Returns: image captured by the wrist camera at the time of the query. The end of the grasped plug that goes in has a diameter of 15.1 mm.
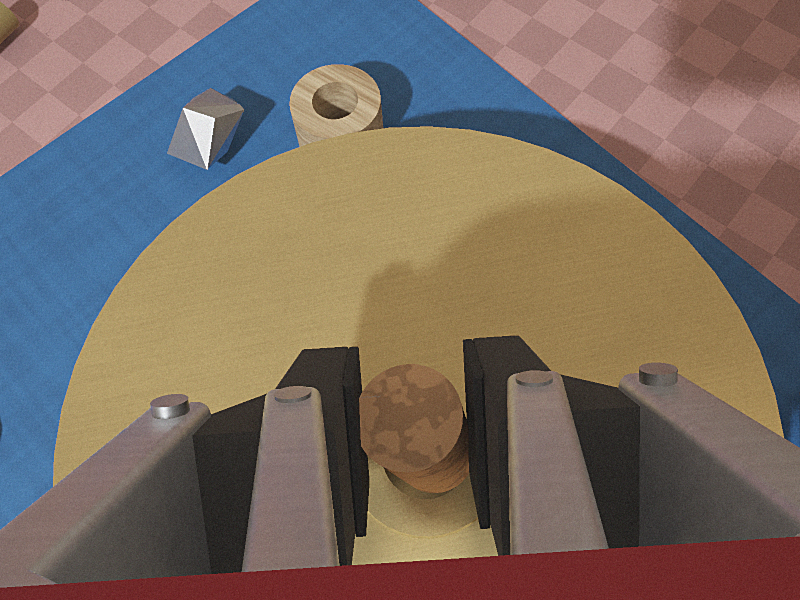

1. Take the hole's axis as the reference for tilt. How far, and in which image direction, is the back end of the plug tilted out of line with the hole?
8.3° to the left
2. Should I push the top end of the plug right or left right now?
Right
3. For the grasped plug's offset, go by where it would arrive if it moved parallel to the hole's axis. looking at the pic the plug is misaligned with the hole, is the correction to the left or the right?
to the left
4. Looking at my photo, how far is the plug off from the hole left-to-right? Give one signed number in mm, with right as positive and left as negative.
+2 mm
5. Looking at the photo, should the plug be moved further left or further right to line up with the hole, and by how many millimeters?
Further left, 2 mm
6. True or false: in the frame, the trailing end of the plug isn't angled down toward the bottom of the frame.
False
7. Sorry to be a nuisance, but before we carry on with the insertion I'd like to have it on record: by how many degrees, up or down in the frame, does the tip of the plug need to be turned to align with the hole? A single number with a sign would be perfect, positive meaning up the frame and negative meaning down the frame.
-3.1°
